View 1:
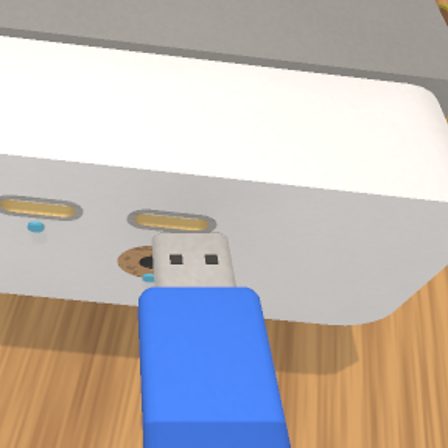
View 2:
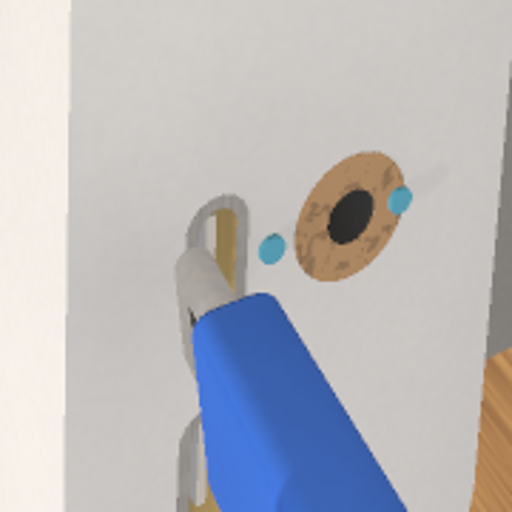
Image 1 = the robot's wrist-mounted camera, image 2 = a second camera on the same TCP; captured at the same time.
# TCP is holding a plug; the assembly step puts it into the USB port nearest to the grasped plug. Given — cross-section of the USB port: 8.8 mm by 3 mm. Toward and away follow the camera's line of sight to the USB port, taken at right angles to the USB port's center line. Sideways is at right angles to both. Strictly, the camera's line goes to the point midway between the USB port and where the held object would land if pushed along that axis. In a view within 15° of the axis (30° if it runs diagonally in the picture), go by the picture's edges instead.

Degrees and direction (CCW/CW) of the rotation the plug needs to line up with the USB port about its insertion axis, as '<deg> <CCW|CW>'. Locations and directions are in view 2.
7 CW
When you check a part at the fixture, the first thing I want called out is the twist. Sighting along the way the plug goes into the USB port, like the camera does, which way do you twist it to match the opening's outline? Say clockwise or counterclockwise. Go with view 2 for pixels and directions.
clockwise
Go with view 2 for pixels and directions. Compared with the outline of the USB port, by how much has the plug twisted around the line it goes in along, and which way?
Anticlockwise, 7°.
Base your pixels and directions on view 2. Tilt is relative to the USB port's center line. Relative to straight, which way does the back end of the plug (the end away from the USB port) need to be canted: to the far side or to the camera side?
Far side
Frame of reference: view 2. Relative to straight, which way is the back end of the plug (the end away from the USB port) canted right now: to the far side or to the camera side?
Camera side
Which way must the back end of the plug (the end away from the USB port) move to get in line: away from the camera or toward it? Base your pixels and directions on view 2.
Away from the camera
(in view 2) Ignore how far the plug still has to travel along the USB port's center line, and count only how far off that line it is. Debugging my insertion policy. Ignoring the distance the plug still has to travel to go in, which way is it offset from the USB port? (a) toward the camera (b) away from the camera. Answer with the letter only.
a
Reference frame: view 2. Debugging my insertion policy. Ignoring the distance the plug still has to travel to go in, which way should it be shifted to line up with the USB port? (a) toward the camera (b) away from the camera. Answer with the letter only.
b
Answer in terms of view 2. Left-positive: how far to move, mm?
-2.2 mm
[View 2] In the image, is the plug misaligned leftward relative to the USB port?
Yes
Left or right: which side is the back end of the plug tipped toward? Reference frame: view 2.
Left
